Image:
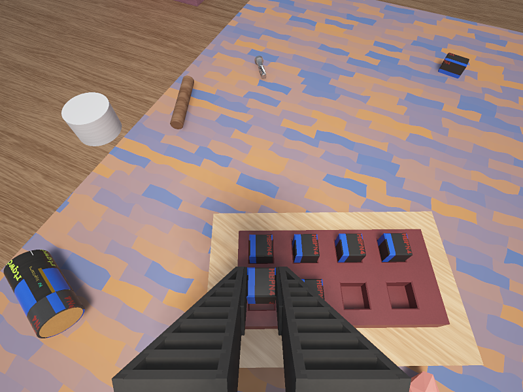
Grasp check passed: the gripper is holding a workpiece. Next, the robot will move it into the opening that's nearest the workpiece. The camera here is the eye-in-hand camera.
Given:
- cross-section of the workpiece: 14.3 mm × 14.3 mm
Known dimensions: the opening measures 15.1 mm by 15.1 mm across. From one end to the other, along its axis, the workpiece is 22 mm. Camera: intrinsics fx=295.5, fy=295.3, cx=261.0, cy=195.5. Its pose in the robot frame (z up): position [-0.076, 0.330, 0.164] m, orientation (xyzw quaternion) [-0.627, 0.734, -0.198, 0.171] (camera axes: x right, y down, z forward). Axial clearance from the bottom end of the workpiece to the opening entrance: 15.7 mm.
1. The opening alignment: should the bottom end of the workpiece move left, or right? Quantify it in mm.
0.0 mm
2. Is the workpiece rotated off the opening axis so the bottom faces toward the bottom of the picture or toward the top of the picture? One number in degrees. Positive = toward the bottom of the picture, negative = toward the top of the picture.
-2.1
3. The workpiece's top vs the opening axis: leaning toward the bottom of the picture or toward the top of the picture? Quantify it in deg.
Down, 2.1°
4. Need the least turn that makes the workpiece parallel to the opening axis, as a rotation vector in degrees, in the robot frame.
[0, 2, 0]
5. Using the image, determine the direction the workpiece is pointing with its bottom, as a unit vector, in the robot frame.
[0.04, 0.00, -1.00]
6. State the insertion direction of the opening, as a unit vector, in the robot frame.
[0.00, 0.00, -1.00]
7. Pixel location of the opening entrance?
(261,296)
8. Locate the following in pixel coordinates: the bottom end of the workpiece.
(261,290)
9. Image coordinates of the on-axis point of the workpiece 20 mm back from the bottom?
(261,282)
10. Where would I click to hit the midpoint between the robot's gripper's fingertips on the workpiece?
(261,279)
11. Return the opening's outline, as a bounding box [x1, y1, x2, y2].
[248, 283, 274, 309]
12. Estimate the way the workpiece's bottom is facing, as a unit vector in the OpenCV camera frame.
[0.00, 0.47, 0.88]
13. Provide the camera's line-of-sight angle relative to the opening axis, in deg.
11.6°
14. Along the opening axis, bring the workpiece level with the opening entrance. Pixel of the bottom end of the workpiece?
(261,296)
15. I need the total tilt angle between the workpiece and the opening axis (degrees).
2.1°
